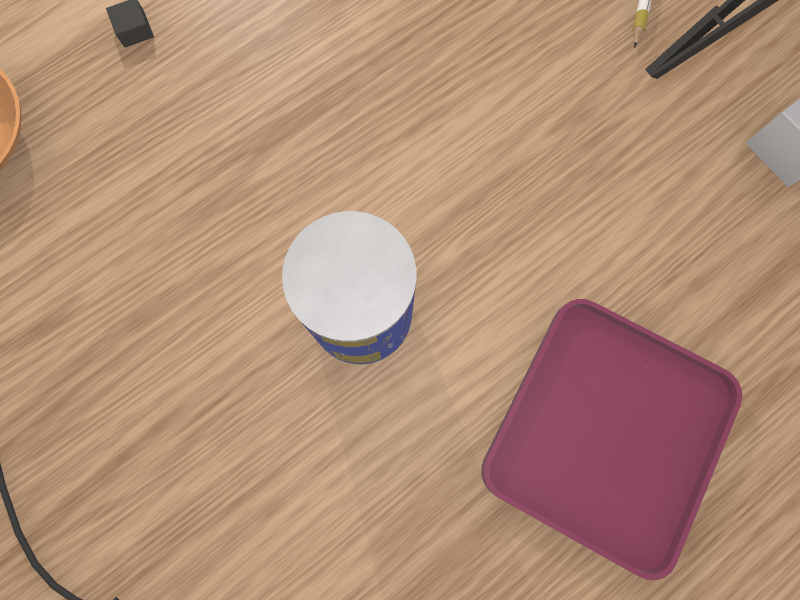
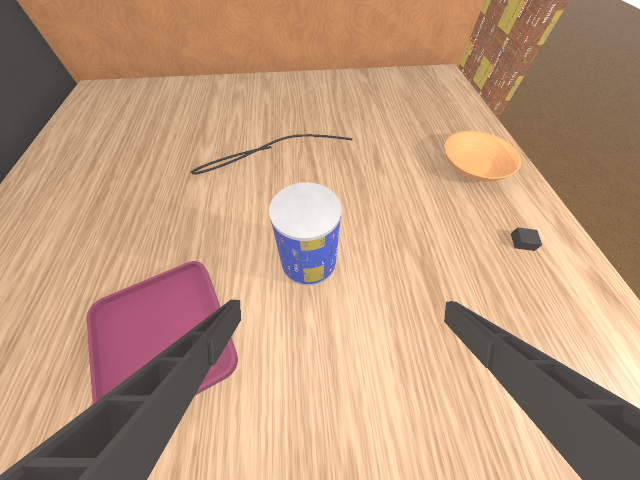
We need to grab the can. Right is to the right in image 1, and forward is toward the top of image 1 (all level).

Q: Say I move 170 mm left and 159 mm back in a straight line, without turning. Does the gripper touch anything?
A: No
